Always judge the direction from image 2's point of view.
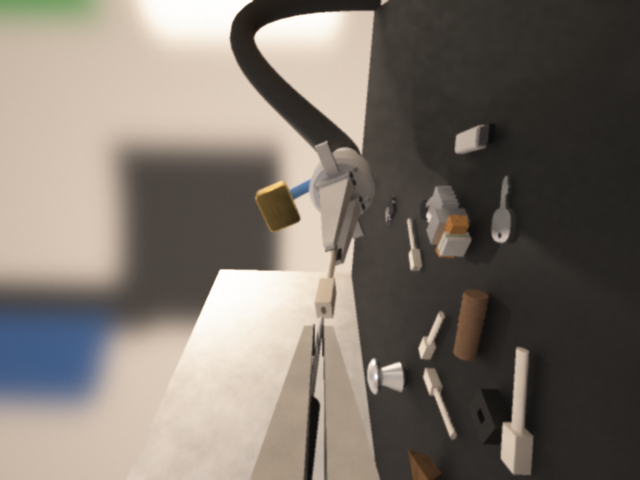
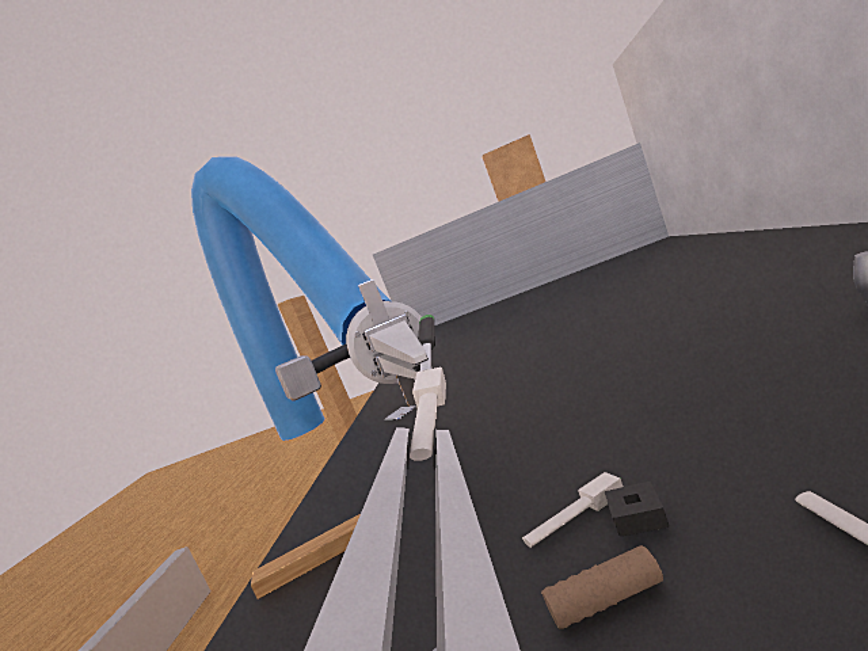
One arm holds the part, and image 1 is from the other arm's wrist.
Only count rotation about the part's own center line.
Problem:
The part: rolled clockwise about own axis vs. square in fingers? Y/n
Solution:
no
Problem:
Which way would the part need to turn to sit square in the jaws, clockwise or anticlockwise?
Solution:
clockwise
